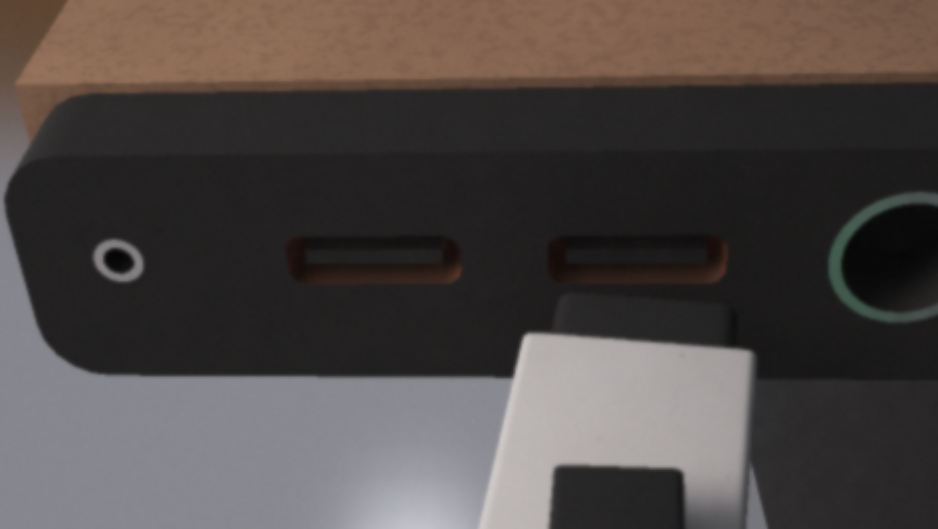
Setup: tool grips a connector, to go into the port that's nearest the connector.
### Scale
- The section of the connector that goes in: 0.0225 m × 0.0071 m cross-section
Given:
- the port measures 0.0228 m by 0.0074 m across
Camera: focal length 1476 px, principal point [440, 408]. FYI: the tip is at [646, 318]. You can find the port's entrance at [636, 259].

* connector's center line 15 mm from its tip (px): [634, 400]
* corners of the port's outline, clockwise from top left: [546, 235], [728, 235], [724, 283], [547, 283]
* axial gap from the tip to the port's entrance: 7.6 mm
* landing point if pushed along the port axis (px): [645, 283]
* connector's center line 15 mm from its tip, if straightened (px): [650, 393]
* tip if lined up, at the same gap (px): [637, 294]
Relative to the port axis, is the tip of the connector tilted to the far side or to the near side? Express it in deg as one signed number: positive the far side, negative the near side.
-4
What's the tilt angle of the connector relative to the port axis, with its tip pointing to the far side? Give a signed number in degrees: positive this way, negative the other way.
-4
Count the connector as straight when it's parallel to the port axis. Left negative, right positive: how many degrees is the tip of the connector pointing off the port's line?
7°
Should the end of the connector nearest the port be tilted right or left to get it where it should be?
left
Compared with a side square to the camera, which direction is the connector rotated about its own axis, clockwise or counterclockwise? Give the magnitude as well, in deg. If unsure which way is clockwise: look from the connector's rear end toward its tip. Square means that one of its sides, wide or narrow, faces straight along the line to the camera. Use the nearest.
5° counterclockwise
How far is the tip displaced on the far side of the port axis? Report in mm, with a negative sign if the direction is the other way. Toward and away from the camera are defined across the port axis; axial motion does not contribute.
3.8
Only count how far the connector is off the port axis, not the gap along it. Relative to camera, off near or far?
Far
